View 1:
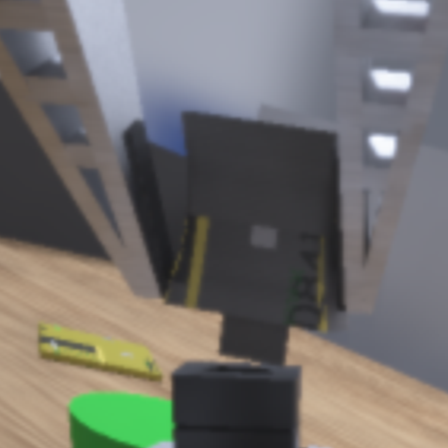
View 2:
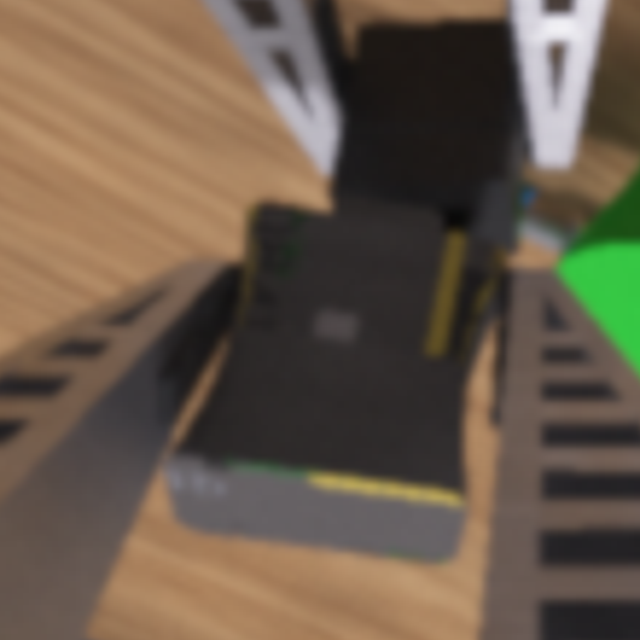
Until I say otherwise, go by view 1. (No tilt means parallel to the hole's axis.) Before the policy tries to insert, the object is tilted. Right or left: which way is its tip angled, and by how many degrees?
Left, 6.3 degrees
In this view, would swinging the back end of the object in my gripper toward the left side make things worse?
No
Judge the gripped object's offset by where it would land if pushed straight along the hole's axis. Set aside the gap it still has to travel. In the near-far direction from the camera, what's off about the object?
It's too near the camera.
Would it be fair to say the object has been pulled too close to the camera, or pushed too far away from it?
pulled
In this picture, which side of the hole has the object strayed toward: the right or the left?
It has strayed toward the right.
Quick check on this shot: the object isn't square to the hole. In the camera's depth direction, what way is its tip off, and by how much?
Toward the camera, 2.9°
